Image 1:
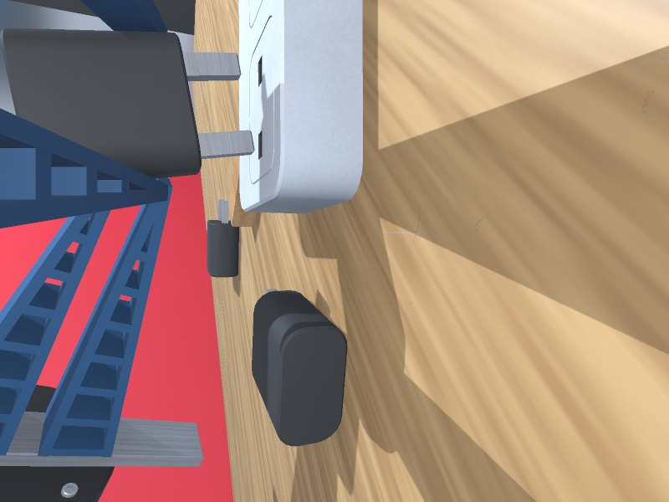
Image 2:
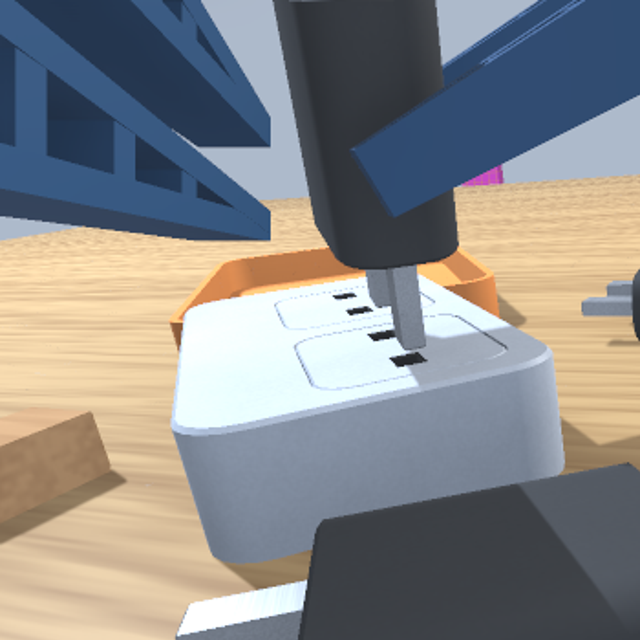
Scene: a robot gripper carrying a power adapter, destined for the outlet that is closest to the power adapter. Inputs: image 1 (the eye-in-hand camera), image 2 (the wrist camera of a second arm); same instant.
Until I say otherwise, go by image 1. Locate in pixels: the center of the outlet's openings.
(260, 108)
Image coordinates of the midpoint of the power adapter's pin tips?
(245, 104)
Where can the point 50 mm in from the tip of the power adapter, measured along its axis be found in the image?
(44, 112)
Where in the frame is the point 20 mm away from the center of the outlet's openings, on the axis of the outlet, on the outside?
(189, 99)
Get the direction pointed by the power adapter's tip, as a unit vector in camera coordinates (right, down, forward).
[0.91, -0.18, 0.39]
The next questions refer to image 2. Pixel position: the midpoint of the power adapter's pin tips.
(396, 321)
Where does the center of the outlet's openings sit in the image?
(395, 346)
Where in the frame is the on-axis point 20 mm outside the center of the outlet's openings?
(374, 238)
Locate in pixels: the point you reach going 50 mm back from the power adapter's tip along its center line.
(352, 19)
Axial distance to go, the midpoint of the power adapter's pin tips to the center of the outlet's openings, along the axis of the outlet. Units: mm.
5 mm
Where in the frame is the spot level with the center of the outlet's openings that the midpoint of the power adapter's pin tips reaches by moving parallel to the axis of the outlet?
(400, 345)
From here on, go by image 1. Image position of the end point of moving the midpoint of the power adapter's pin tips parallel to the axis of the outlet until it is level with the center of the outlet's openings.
(260, 106)
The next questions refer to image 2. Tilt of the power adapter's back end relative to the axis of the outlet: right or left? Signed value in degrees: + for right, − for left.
2
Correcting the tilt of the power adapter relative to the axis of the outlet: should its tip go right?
yes
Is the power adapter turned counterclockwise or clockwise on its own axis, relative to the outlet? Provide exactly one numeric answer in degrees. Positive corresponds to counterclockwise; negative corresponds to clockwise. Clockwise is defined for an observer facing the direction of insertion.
0
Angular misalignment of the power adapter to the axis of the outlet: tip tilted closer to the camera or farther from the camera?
farther
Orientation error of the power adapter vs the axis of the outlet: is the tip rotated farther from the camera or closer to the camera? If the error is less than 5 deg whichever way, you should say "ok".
farther
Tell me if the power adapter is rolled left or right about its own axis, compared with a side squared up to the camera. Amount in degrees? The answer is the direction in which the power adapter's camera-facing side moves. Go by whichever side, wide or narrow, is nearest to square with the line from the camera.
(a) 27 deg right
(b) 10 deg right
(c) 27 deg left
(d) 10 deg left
b
